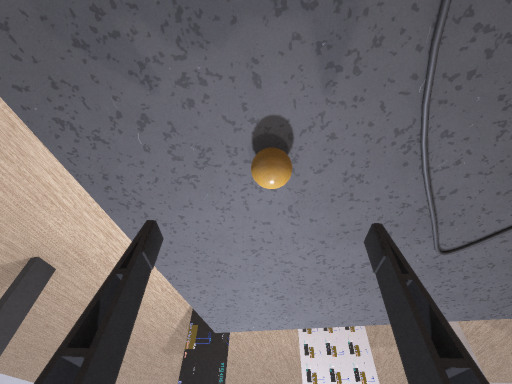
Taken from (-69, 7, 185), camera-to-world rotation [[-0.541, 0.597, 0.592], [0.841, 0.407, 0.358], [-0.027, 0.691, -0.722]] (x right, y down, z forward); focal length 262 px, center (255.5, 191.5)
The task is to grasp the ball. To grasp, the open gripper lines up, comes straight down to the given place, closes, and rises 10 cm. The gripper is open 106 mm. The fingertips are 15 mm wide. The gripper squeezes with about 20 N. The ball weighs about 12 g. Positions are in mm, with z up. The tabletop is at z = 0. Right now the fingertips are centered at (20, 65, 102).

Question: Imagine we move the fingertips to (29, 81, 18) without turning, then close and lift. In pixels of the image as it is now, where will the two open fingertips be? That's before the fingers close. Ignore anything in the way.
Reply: (205, 157) and (341, 158)

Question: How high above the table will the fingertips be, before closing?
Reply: 18 mm

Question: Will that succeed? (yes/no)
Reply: yes

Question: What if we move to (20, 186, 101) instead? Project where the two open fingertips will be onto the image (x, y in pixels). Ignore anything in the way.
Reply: (331, 290) and (489, 293)

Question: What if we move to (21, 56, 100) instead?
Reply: (143, 219) and (352, 222)

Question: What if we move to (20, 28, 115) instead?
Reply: (67, 222) and (314, 225)

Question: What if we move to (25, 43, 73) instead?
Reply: (133, 179) and (319, 181)
